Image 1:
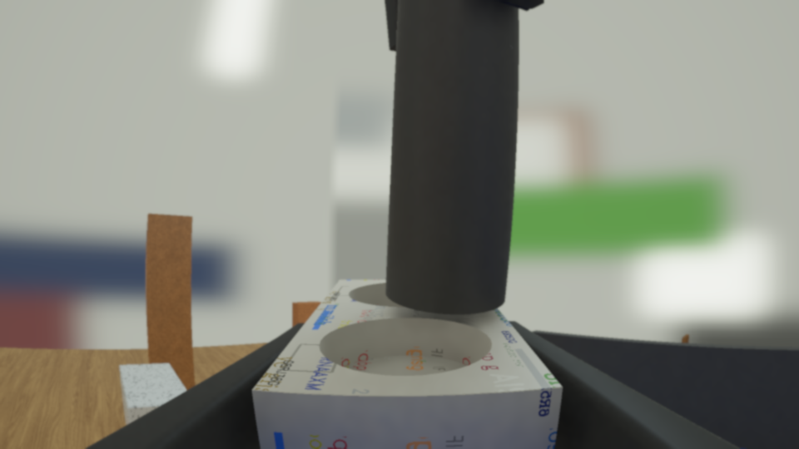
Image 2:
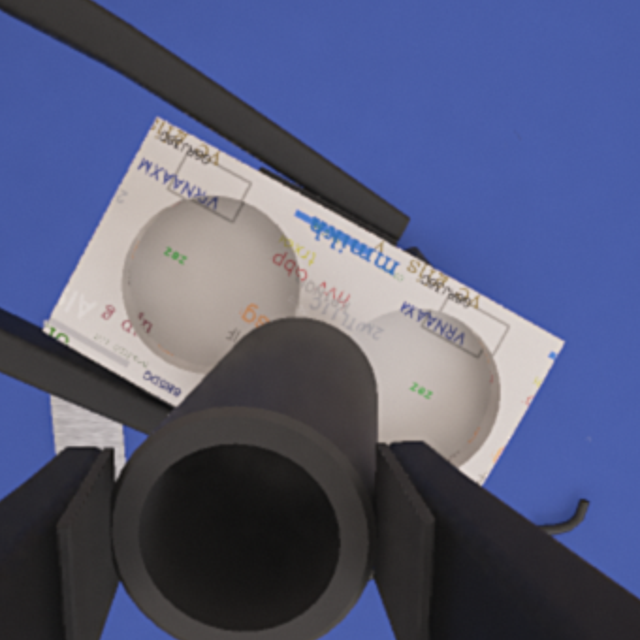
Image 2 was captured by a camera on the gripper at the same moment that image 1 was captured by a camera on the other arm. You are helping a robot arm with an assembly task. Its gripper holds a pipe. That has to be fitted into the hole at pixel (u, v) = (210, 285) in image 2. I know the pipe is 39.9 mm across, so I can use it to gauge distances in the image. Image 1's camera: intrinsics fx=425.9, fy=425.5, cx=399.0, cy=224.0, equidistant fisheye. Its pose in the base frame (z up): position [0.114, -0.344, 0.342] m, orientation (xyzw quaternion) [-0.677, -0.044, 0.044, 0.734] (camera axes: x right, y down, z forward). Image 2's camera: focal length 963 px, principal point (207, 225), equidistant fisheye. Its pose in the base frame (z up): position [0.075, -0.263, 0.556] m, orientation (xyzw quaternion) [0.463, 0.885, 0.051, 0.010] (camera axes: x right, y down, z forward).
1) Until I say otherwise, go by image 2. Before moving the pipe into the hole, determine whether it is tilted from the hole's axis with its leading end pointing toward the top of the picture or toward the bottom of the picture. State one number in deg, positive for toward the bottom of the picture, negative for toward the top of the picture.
-1
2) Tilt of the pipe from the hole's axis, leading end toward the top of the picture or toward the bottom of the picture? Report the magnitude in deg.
up, 1°
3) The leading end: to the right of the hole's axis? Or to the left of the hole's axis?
right
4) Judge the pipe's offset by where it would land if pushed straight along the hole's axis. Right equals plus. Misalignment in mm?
22 mm
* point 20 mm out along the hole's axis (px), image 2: (203, 292)
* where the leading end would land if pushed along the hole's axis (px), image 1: (445, 309)
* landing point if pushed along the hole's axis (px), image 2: (296, 393)
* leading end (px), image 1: (445, 294)
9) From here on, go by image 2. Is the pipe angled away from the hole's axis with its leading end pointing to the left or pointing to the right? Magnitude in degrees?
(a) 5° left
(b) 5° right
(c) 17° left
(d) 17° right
b
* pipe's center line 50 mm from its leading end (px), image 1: (454, 141)
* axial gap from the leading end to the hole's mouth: 5 mm
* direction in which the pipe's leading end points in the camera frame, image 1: [-0.04, 0.99, 0.13]
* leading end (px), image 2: (296, 397)
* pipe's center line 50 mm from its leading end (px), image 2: (275, 450)
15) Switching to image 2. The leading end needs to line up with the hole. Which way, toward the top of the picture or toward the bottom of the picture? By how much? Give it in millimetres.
up, 27 mm
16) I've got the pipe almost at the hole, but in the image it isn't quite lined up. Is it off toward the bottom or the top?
bottom
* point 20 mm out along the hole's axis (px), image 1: (404, 266)
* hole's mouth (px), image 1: (405, 341)
